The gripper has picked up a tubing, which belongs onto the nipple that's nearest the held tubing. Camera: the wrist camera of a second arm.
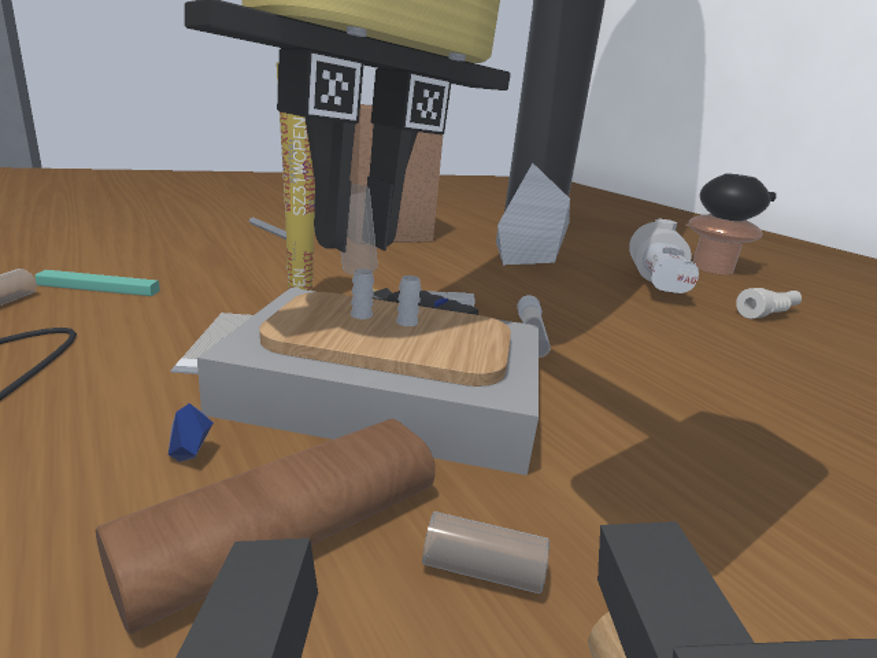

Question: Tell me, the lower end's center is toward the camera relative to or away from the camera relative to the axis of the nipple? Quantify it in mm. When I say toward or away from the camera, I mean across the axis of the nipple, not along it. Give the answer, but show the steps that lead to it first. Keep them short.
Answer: Lower end at [360, 268], nipple at [363, 271]
Gap along the axis ≈ 2.2 mm
Pushed straight on, it lands at [360, 274]
Its miss has a component of 3.4 px toward the camera
Scale that way ≈ 0.88 px/mm
Offset = 3.4 / 0.88 = 3.9 mm
Answer: toward, 3.9 mm

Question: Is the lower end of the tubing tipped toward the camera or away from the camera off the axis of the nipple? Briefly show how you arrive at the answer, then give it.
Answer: Lower end at [360, 268]
20 mm back along its center line: [353, 212]
If it were straight, that would be at [363, 211]
The difference has a component of 1.2 px toward the camera
At about 0.63 px/mm, that's 1.2 / 0.63 = 1.9 mm
Its upper end leans asin(1.9 / 20) = 5° that way, so its lower end points away from the camera
Answer: away

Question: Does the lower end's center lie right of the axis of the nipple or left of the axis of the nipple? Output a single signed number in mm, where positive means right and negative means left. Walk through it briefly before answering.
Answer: Lower end at [360, 268], nipple at [363, 271]
Gap along the axis ≈ 2.2 mm
Pushed straight on, it lands at [360, 274]
Its miss has a component of 3.2 px left
Scale that way ≈ 2.86 px/mm
Offset = 3.2 / 2.86 = 1.1 mm
Answer: -1.1

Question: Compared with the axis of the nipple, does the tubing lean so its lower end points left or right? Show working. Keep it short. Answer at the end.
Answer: Lower end at [360, 268]
20 mm back along its center line: [353, 212]
If it were straight, that would be at [363, 211]
The difference has a component of 9.3 px left
At about 3.05 px/mm, that's 9.3 / 3.05 = 3.0 mm
Its upper end leans asin(3.0 / 20) = 9° that way, so its lower end points right
Answer: right
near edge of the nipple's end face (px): [363, 273]
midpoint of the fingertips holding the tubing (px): [354, 246]
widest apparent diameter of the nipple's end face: 18 px
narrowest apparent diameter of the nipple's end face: 5 px
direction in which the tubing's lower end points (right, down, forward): [0.04, 0.87, 0.50]
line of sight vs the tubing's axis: 67°
